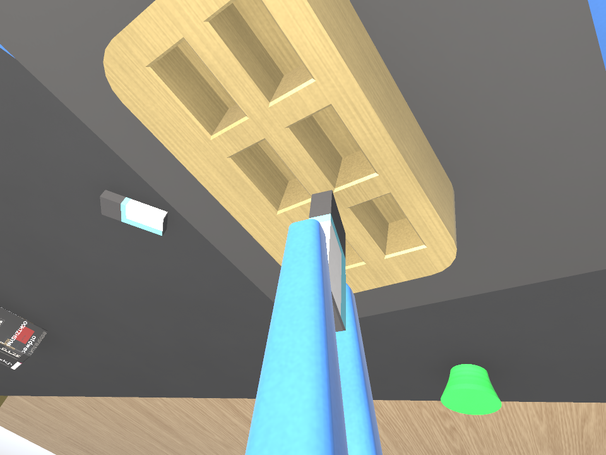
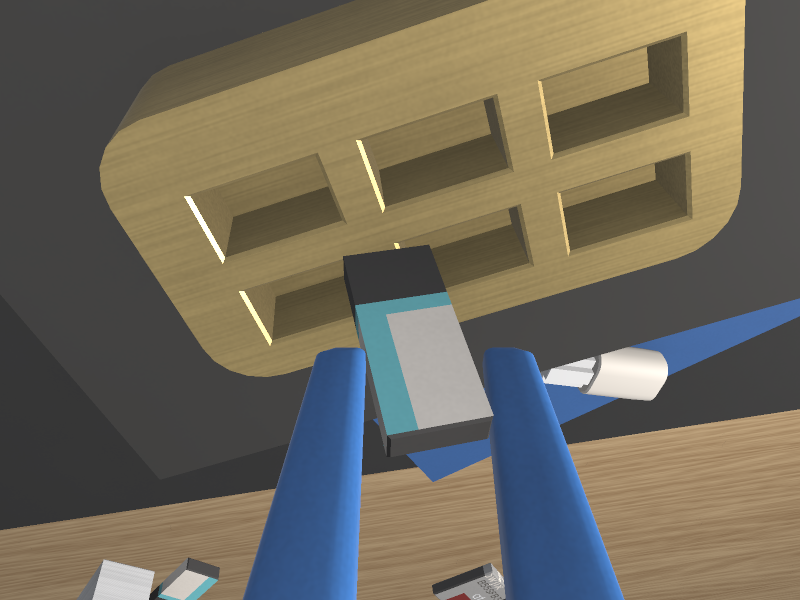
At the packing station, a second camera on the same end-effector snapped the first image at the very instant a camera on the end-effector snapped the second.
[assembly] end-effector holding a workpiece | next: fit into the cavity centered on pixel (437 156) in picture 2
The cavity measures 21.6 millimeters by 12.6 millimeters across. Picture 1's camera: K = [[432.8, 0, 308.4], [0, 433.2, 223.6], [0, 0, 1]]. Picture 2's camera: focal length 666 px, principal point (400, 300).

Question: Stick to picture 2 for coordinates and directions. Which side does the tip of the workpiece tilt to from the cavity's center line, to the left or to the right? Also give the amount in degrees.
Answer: Left, 5 degrees
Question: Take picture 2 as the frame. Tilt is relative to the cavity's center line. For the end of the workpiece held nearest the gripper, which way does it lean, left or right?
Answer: right
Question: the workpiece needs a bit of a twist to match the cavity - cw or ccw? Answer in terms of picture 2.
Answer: ccw
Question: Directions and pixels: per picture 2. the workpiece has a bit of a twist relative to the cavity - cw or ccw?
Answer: cw
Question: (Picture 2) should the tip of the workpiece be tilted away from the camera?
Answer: yes
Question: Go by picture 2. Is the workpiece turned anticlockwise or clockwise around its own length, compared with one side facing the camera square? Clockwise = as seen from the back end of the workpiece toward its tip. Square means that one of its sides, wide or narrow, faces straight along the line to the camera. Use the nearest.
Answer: Clockwise
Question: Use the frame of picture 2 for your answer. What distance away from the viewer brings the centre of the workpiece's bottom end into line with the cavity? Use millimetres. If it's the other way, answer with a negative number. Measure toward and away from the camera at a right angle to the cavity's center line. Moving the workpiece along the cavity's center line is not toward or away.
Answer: -13.2
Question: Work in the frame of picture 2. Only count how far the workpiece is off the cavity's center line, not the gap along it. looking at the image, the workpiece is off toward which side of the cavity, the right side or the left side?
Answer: the left side
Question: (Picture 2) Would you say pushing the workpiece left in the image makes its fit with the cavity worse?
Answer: Yes
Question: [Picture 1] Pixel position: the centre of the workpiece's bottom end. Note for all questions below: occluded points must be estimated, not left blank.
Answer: (329, 213)
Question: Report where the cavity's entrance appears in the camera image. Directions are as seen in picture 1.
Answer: (271, 179)
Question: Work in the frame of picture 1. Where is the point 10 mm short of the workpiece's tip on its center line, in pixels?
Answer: (328, 236)
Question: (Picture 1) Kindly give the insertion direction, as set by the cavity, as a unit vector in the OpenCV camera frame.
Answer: [0.20, -0.70, 0.69]
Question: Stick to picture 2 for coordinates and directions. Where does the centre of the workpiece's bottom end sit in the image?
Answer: (385, 260)
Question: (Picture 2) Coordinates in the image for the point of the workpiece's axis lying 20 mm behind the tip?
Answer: (414, 353)
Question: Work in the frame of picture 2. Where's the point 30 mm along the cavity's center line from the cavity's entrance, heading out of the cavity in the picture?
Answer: (471, 258)
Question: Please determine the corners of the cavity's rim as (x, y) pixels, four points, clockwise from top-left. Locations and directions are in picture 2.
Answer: (361, 142), (493, 98), (509, 169), (385, 208)
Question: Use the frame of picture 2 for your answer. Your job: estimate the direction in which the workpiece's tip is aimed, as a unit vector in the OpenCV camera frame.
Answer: [-0.22, -0.72, 0.66]
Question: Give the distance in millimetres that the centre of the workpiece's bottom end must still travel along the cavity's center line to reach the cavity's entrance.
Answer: 6.3 mm
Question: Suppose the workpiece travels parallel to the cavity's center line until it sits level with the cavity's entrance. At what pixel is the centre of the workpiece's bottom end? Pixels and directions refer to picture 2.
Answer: (382, 240)
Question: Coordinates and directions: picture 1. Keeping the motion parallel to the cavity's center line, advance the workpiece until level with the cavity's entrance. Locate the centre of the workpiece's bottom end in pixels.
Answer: (333, 198)
